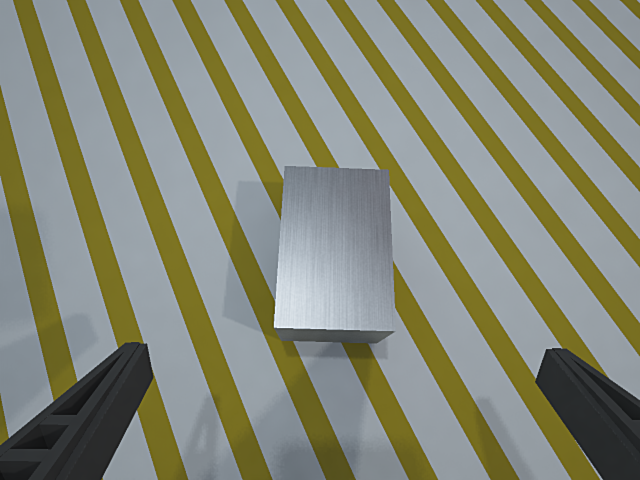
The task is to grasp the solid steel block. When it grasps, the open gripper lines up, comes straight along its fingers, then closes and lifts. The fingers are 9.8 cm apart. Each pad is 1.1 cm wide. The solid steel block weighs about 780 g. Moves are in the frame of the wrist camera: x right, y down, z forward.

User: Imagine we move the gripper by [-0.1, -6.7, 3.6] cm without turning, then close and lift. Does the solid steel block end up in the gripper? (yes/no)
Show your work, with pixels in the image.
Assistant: Open fingertips: [193, 130] and [476, 138]
Their height above the table: 5.9 cm
Way in: clear.
Between the pads: nothing. They close 2.3 cm to the side of it.
Answer: no

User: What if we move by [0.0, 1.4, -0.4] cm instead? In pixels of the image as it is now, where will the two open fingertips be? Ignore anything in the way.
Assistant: [144, 422] and [548, 425]
